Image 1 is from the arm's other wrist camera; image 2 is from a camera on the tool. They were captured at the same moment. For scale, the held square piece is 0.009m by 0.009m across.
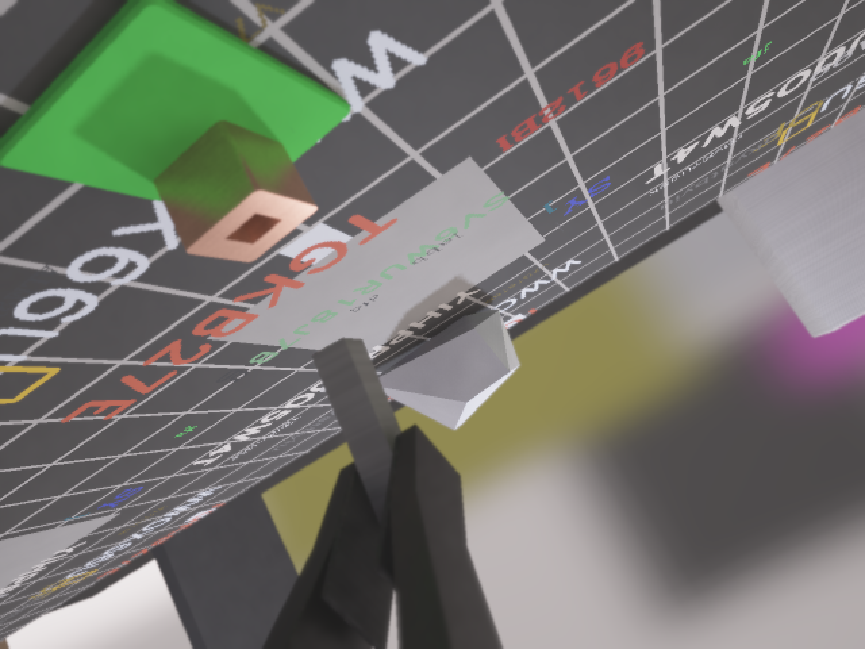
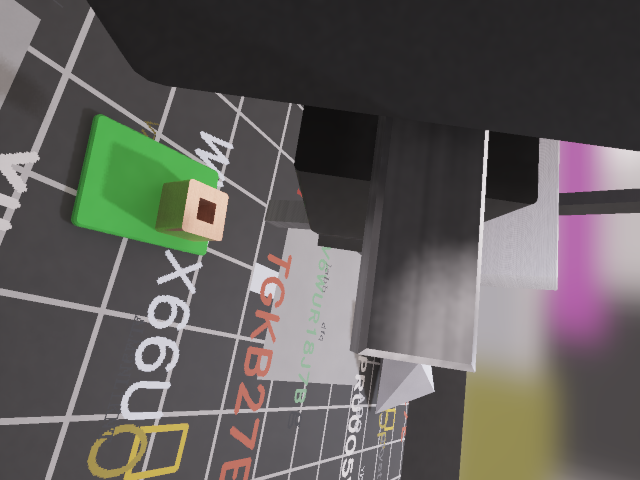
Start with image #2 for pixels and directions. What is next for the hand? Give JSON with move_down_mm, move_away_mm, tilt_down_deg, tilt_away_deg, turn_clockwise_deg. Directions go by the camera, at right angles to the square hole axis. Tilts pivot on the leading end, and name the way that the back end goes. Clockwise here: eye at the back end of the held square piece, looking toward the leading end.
{"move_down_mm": -2.9, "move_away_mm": -8.6, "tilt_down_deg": -4, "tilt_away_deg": 2, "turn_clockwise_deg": -4}
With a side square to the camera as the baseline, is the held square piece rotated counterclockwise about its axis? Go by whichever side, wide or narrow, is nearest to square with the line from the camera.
No
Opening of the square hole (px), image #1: [254, 229]
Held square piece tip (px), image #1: [336, 346]
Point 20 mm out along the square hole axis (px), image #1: [292, 303]
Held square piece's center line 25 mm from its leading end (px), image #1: [379, 448]
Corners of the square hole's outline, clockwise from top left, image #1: [224, 239], [255, 213], [282, 219], [253, 244]
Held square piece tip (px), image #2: [272, 213]
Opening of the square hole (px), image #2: [206, 211]
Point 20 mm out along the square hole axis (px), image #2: [239, 209]
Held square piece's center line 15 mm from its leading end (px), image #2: [301, 215]
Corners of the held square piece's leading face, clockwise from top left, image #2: [268, 199], [281, 207], [276, 227], [263, 220]
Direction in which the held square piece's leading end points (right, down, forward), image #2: [-0.81, -0.09, 0.58]
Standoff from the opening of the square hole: 31.0 mm
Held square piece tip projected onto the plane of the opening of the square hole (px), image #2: [221, 216]
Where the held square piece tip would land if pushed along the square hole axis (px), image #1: [278, 234]
